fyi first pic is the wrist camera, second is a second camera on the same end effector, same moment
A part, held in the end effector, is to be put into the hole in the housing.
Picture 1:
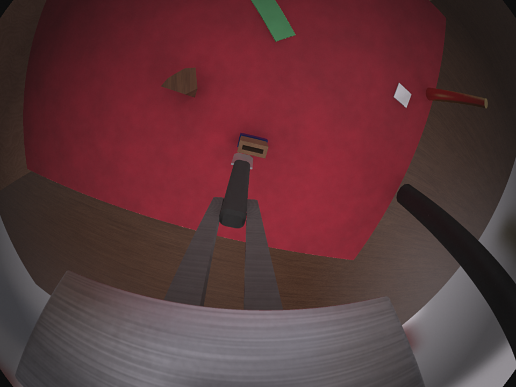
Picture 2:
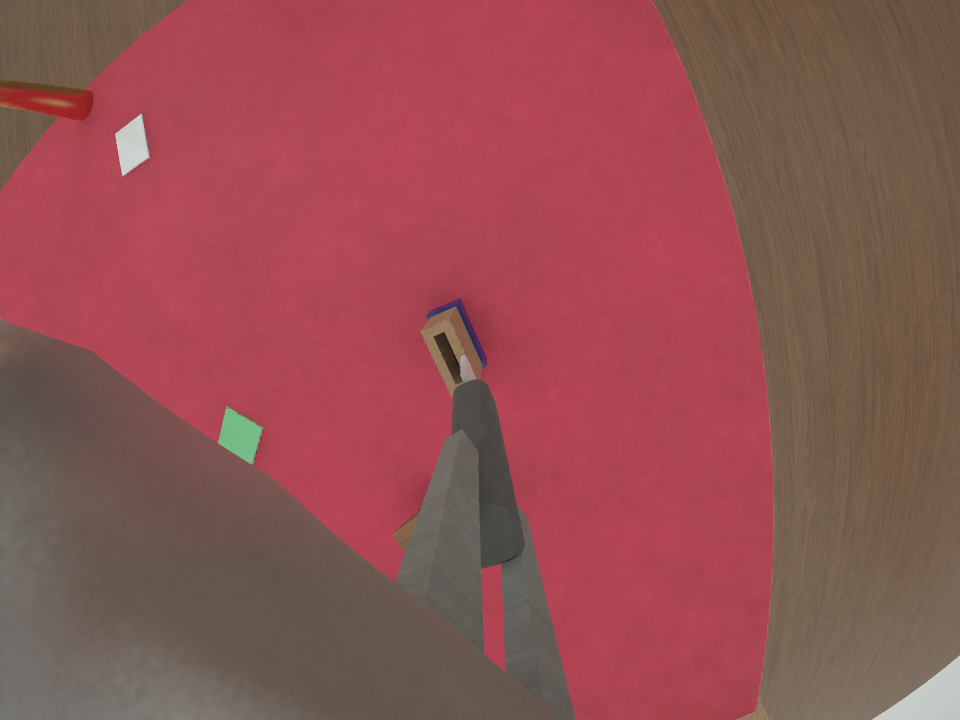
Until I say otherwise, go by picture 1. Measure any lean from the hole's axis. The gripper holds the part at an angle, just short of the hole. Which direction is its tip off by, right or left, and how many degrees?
Right, 2.1 degrees
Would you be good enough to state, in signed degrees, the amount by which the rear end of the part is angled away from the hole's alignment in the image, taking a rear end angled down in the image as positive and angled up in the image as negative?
+4.5°
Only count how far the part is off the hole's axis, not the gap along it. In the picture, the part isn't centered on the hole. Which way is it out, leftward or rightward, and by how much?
Leftward, 9.6 mm
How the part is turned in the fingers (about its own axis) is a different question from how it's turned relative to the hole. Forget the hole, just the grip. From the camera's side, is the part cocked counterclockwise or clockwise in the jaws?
clockwise
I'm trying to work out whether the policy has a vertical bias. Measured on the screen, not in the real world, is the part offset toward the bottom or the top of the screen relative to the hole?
Bottom
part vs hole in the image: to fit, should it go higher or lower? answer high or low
high
